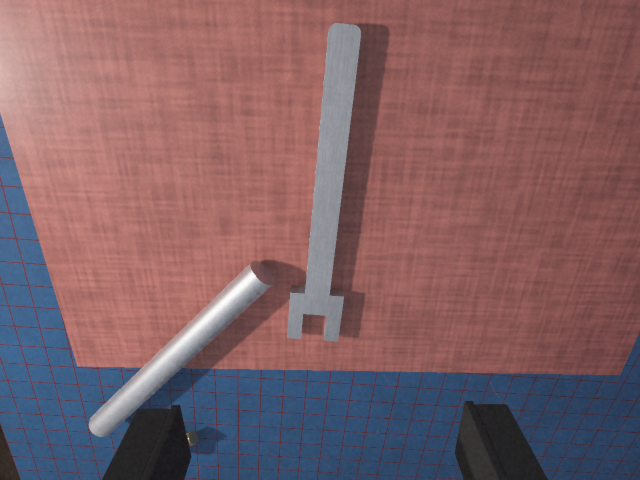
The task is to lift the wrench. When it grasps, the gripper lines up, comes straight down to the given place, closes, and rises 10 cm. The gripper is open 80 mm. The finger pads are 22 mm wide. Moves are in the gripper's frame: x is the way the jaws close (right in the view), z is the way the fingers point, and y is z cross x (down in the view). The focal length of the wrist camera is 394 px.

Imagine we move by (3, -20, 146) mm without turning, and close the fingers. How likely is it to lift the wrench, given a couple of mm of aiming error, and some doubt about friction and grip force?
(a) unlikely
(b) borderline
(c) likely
b
